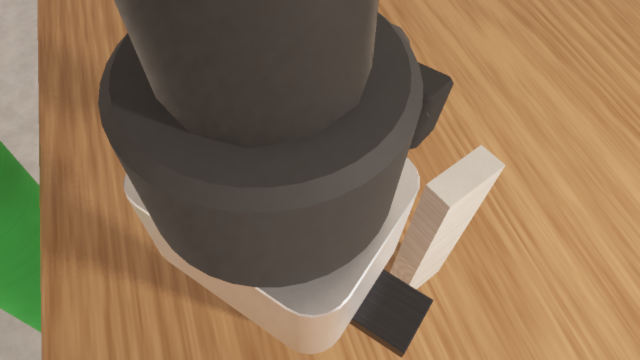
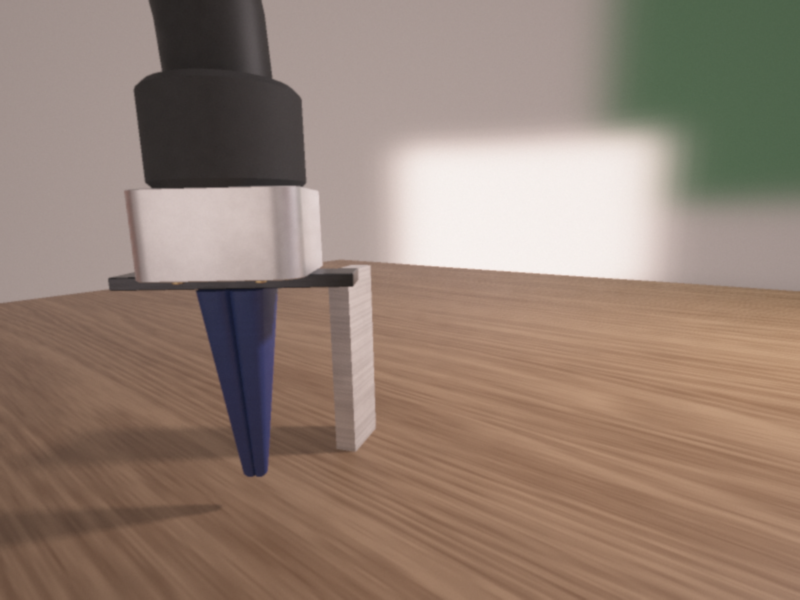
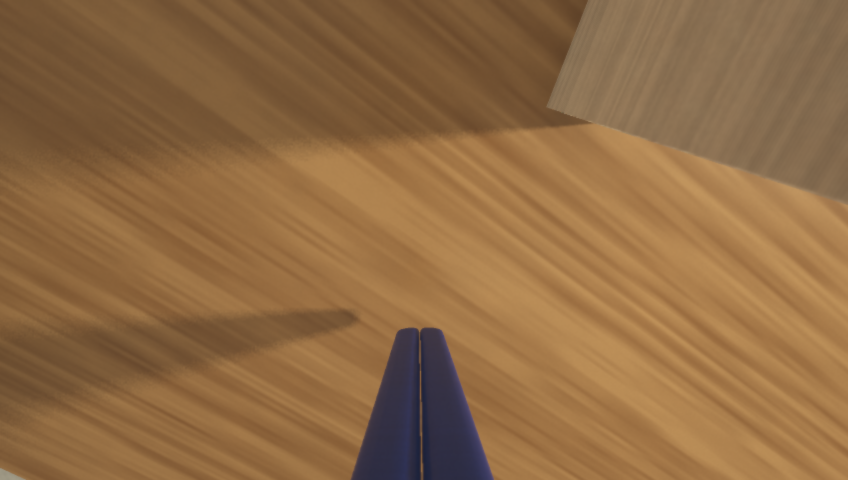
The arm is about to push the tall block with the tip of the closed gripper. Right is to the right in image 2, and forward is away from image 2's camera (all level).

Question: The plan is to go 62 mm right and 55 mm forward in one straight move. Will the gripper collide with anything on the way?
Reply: Yes.
